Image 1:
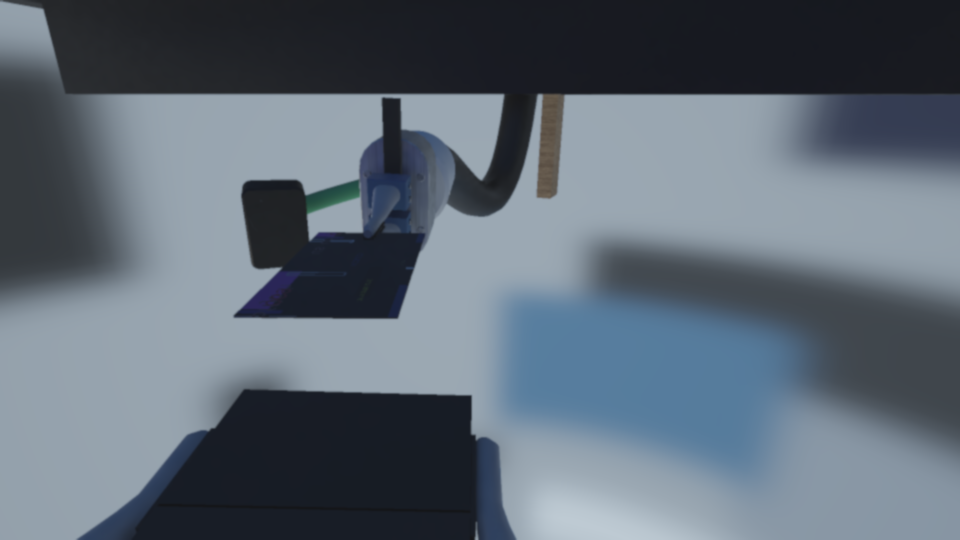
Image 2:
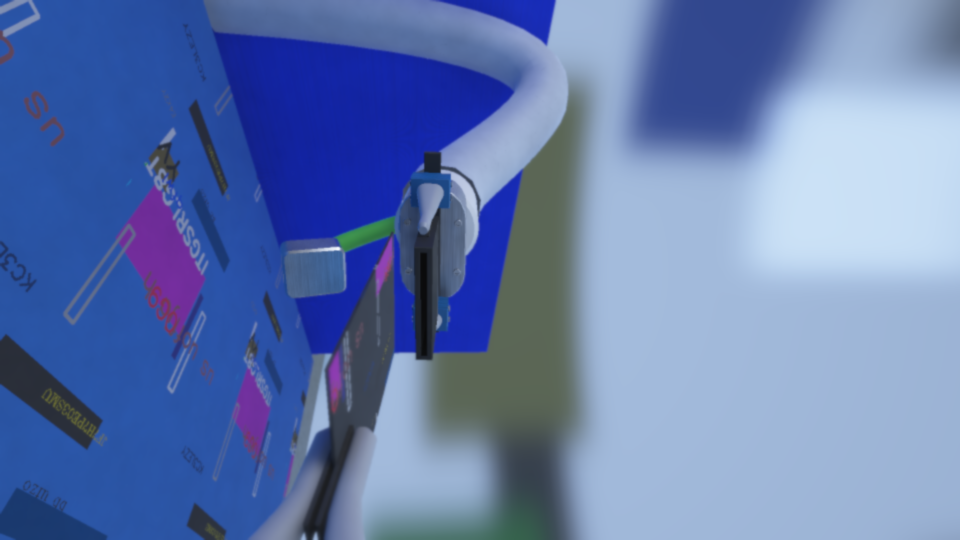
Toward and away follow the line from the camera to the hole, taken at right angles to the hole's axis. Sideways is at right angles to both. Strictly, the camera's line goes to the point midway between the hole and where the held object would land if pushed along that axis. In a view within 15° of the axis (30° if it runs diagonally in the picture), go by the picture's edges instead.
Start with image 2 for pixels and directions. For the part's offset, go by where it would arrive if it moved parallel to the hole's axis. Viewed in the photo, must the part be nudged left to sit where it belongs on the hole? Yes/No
No
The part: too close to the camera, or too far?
Too close
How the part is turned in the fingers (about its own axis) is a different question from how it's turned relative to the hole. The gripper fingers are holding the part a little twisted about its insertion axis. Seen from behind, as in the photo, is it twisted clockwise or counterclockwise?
Clockwise
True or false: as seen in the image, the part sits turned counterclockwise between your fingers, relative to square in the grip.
False
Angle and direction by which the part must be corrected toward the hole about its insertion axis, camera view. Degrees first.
2° counterclockwise
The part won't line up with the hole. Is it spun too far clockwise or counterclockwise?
It's spun 2° too far clockwise.
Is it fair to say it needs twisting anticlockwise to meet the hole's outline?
Yes
